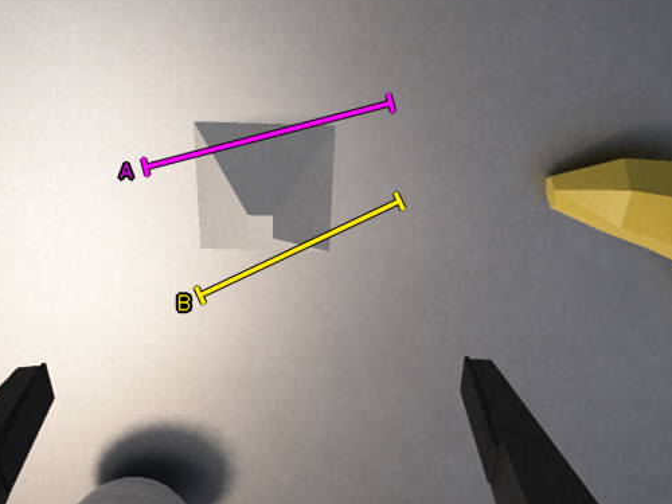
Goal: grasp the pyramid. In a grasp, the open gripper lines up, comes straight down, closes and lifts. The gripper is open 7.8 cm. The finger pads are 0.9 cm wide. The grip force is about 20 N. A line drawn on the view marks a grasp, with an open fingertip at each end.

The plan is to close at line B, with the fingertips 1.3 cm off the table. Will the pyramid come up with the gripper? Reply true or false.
false
